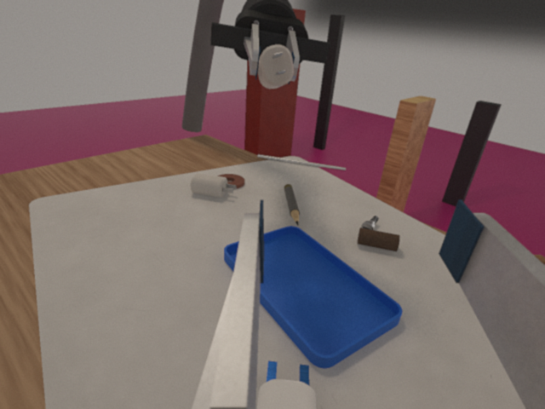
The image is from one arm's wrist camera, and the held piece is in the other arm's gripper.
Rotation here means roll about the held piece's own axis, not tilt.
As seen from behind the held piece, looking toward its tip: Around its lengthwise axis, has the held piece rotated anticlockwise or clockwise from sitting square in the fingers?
clockwise
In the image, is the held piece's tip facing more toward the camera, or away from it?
toward
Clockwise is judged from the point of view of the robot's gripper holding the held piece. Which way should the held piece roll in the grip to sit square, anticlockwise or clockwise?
anticlockwise
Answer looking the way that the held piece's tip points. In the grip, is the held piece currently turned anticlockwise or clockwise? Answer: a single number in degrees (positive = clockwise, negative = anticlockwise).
19
